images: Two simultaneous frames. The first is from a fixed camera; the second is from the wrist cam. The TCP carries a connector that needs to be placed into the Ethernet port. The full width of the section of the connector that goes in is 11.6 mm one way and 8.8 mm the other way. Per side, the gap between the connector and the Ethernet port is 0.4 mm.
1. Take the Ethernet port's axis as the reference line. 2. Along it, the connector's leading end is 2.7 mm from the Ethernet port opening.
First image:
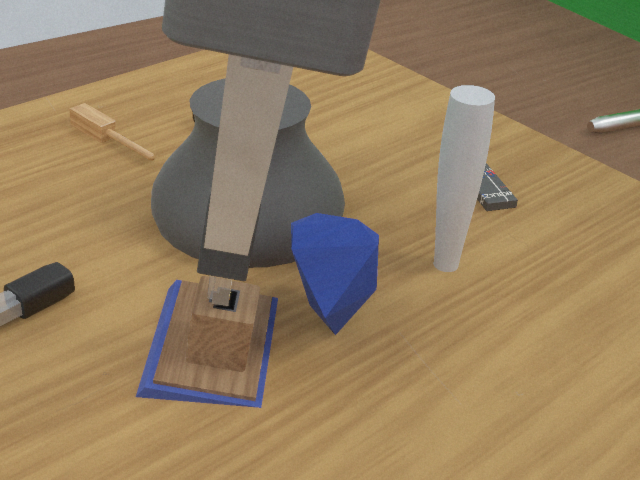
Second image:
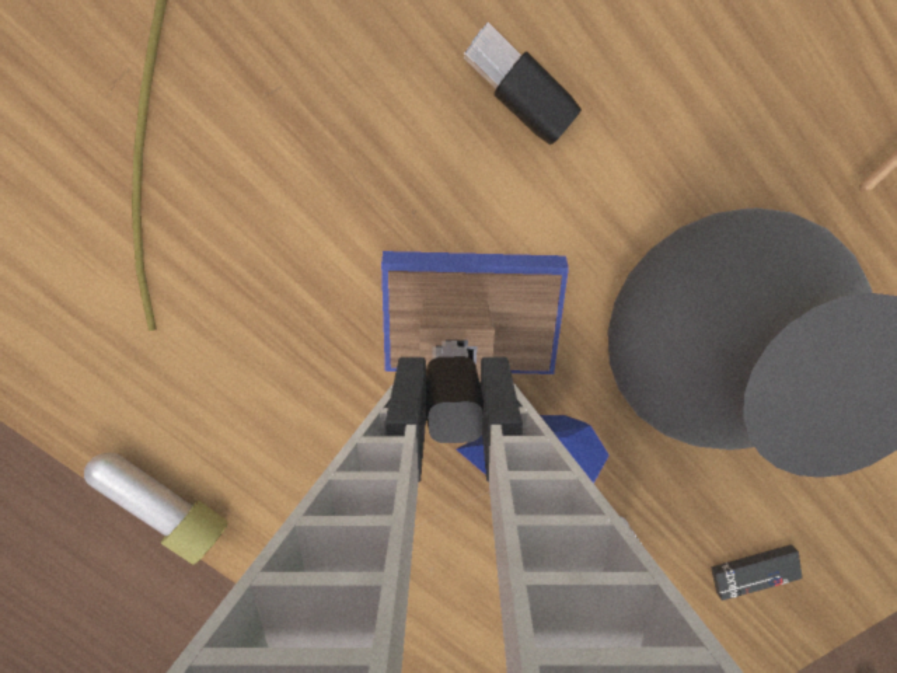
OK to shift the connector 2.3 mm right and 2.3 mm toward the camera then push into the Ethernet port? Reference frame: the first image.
No. That move goes the wrong way. Shift the connector 2.3 mm right and 2.3 mm away from the camera. Then slide it straight in.
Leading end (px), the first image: (221, 296)
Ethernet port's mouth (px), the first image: (226, 299)
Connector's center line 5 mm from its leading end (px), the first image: (222, 286)
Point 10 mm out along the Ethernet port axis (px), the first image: (229, 279)
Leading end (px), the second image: (449, 355)
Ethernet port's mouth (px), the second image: (456, 357)
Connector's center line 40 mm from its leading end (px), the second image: (455, 419)
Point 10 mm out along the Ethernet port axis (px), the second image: (456, 371)
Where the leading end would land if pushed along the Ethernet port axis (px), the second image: (449, 351)
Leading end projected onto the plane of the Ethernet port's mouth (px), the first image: (220, 301)
